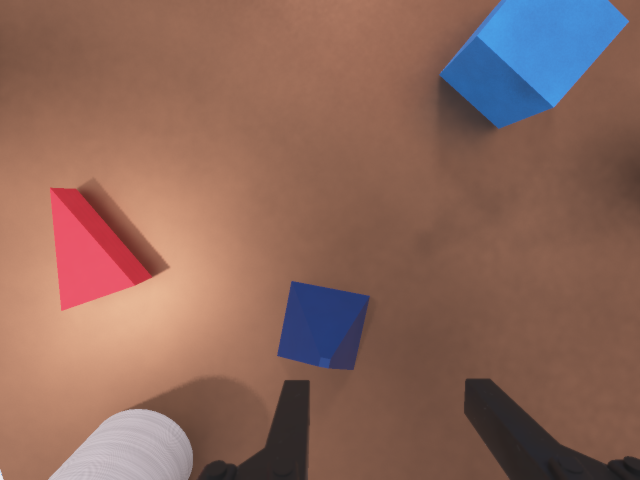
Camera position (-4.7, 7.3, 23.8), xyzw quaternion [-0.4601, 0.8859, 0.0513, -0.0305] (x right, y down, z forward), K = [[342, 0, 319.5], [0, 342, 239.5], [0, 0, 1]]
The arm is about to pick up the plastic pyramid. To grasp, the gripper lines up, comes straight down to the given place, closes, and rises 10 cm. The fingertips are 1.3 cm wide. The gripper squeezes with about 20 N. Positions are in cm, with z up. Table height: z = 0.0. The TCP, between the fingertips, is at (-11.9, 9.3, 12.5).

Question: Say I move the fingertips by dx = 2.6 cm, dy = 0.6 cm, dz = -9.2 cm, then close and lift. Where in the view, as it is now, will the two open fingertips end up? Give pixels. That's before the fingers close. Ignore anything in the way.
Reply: (281, 284) and (370, 284)

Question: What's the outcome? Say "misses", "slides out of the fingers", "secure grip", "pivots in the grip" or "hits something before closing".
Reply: misses

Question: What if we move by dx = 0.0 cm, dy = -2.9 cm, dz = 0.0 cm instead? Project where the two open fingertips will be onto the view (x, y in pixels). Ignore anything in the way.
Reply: (378, 352) and (534, 351)

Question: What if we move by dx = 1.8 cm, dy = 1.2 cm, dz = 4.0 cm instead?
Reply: (221, 461) and (453, 459)

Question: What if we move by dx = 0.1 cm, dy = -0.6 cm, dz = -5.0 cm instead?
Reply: (321, 332) and (431, 331)

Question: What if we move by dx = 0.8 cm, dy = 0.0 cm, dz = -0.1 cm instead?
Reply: (296, 377) and (450, 376)

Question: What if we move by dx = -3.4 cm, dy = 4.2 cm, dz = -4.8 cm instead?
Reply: (283, 440) and (391, 439)

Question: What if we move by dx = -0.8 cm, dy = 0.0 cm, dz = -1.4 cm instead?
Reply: (322, 392) and (459, 391)

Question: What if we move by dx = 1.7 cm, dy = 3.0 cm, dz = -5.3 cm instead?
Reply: (245, 344) and (352, 343)
